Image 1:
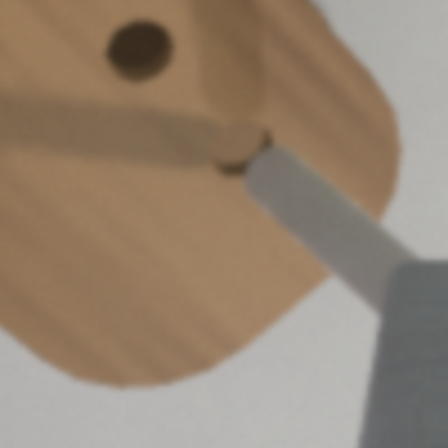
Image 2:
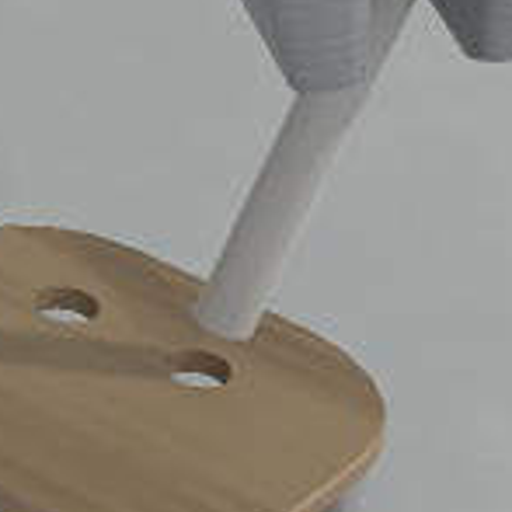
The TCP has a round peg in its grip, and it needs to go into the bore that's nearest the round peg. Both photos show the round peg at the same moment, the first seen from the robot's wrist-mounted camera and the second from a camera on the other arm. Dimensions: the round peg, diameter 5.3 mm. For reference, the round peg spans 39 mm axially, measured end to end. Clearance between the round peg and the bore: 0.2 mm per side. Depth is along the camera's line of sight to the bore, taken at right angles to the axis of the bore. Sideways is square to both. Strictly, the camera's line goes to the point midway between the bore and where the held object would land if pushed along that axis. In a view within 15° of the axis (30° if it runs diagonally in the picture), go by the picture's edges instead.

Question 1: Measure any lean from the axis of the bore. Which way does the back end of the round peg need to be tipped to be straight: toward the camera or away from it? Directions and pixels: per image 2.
The back end needs to be tipped toward the camera.
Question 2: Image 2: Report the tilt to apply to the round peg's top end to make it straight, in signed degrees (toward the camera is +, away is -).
+6°
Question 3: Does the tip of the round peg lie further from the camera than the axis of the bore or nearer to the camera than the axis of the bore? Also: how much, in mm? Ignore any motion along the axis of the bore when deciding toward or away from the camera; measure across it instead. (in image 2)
further, 0.5 mm
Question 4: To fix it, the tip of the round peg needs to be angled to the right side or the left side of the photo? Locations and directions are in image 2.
It needs to be angled to the right side.
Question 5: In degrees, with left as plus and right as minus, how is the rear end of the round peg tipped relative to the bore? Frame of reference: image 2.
-13°
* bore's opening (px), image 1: (241,149)
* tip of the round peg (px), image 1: (271,174)
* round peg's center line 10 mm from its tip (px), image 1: (340,234)
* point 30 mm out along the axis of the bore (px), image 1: (367,375)
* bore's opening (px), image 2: (198,368)
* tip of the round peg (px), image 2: (222,322)
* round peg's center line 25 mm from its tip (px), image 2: (347,64)
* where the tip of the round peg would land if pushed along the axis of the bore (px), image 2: (213,367)
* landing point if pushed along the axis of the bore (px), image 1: (255,146)
